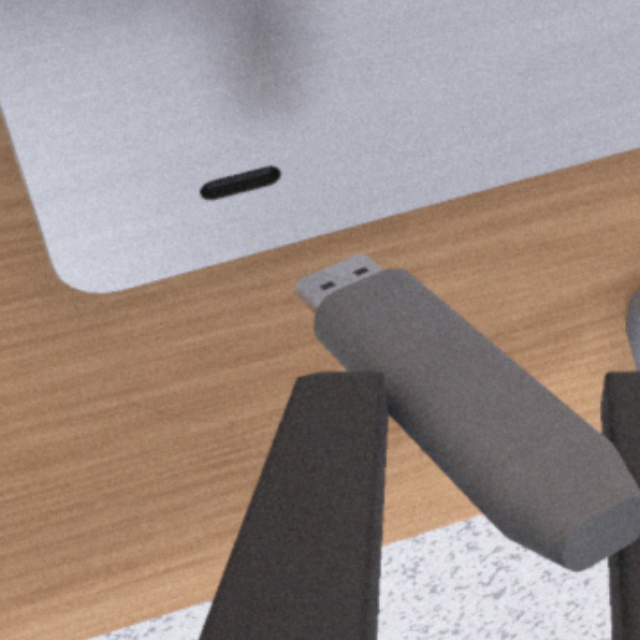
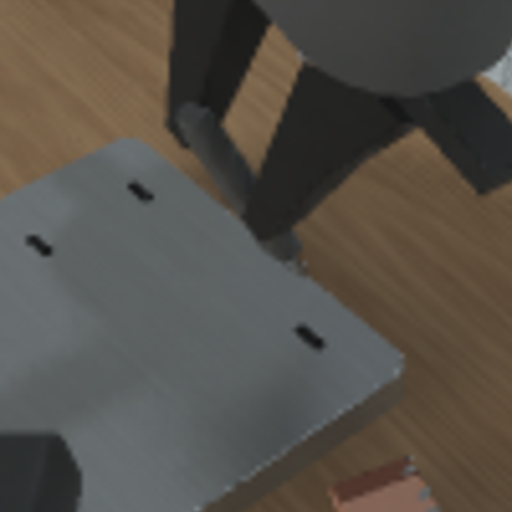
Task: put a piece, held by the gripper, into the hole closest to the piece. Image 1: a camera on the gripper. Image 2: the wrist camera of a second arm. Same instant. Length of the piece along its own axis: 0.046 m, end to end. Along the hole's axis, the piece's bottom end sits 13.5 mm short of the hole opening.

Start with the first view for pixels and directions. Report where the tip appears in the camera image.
(332, 275)
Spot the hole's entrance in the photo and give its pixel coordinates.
(240, 183)
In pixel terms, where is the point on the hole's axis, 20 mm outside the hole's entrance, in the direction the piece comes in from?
(290, 321)
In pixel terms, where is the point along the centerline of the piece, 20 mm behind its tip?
(430, 368)
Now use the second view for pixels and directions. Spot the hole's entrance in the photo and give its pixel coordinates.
(310, 337)
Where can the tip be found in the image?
(297, 269)
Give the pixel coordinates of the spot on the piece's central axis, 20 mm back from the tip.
(253, 204)
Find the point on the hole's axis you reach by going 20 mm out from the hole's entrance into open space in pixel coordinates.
(301, 267)
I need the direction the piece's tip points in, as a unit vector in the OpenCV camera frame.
[0.33, 0.70, 0.63]
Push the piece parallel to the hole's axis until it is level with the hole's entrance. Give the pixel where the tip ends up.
(303, 316)
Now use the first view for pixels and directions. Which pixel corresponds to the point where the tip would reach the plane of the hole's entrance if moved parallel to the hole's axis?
(296, 187)
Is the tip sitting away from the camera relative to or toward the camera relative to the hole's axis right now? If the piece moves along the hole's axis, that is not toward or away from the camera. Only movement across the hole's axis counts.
Away
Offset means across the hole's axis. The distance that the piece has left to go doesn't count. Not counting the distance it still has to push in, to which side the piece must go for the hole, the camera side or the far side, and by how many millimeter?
To the camera side, 3.5 mm.
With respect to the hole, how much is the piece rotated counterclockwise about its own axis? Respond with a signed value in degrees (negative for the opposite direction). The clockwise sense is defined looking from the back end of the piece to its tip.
0
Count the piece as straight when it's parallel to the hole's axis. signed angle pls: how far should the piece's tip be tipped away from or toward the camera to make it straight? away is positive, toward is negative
-15°
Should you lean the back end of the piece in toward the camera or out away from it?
away
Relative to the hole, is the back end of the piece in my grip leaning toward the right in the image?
Yes
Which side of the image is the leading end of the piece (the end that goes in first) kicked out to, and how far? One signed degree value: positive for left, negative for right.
14°
